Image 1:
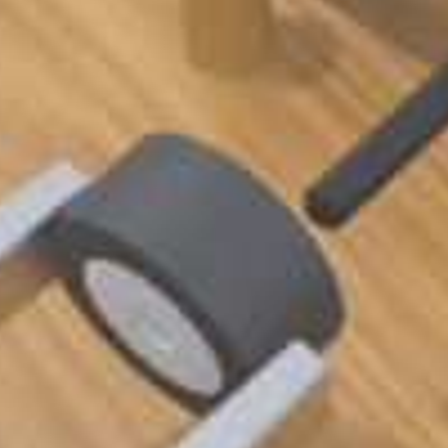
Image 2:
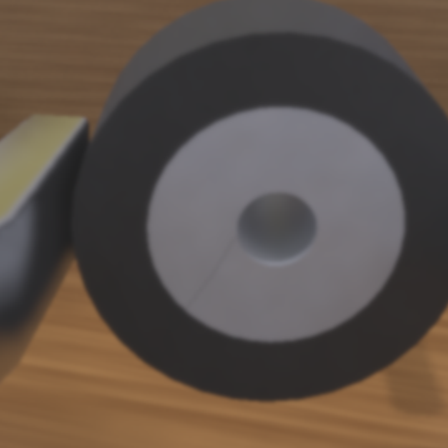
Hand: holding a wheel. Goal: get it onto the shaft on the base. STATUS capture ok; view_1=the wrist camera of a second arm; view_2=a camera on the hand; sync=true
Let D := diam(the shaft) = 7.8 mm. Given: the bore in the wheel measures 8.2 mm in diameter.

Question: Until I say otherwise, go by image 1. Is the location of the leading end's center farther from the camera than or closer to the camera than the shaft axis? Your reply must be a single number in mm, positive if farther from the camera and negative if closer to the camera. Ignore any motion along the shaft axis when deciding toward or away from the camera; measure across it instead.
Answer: 3
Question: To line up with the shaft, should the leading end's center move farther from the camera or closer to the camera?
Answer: closer
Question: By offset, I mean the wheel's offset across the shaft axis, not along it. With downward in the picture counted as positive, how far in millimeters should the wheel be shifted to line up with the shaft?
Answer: +5 mm
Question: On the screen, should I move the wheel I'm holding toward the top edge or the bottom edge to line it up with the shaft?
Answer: bottom
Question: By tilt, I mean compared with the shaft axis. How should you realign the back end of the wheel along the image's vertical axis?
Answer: Tilt it up
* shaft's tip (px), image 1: (315, 216)
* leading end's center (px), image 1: (239, 239)
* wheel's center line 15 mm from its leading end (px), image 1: (173, 307)
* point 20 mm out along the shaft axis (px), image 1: (223, 302)
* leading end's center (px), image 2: (266, 156)
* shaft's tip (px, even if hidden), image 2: (310, 130)
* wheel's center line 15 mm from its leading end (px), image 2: (274, 209)
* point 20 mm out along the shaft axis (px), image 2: (320, 189)
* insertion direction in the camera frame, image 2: [-0.02, -0.27, 0.96]
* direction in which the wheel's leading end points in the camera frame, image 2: [-0.06, -0.28, 0.96]
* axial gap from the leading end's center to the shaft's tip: 10 mm
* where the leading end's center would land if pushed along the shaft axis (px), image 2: (265, 129)
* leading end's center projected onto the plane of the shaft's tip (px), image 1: (285, 198)
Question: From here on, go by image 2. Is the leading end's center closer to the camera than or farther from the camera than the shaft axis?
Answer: closer
